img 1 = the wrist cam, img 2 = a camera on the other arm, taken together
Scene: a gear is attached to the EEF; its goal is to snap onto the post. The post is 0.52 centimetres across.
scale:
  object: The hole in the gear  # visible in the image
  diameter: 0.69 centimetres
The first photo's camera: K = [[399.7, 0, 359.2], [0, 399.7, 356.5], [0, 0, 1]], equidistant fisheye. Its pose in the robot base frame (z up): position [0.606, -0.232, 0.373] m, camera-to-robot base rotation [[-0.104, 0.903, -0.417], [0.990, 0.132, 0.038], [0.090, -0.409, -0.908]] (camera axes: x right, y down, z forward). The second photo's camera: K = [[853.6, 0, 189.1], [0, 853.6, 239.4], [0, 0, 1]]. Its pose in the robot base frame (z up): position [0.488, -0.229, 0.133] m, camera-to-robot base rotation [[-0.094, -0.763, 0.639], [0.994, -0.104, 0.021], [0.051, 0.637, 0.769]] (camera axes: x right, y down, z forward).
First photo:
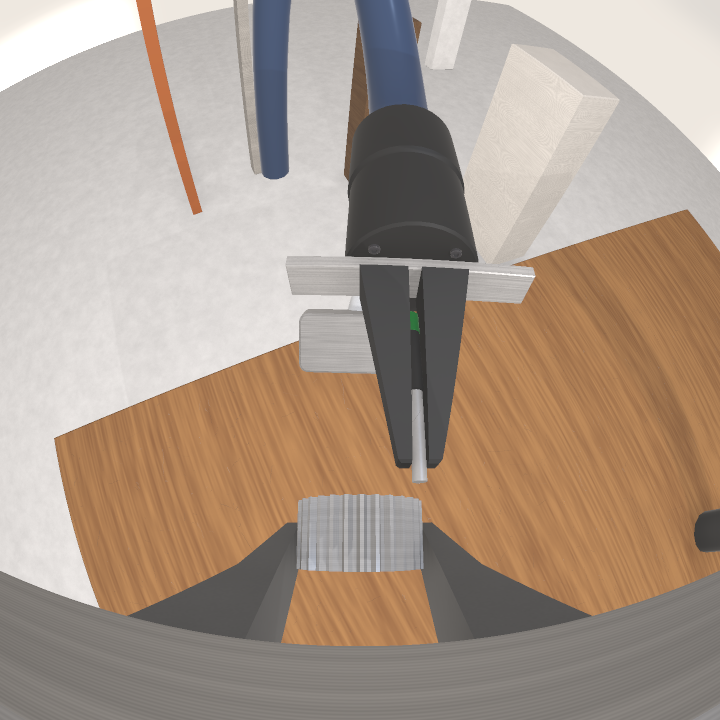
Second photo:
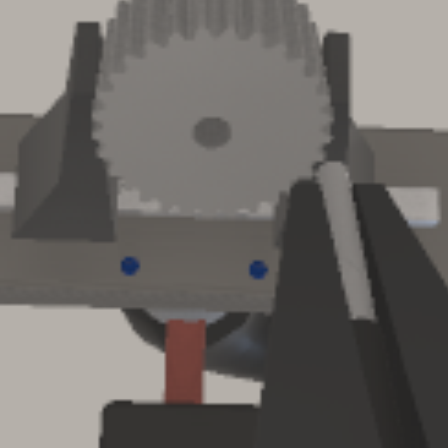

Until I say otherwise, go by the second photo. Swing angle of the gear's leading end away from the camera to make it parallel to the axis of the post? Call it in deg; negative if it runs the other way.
0
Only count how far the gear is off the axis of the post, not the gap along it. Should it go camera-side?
No.
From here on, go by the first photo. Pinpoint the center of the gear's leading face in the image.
(359, 503)
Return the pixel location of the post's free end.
(419, 481)
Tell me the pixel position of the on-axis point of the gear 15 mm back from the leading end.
(359, 547)
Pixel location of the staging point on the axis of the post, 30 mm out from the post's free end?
(422, 568)
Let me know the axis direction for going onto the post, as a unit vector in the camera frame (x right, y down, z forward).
[0.00, -0.88, 0.48]
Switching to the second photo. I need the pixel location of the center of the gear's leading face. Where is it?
(212, 132)
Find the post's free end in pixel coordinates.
(331, 172)
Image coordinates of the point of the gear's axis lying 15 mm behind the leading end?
(211, 82)
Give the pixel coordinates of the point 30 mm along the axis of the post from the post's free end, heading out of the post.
(314, 70)
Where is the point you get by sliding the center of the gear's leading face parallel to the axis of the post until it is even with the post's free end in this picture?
(212, 159)
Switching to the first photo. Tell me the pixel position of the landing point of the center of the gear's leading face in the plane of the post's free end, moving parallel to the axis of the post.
(359, 483)
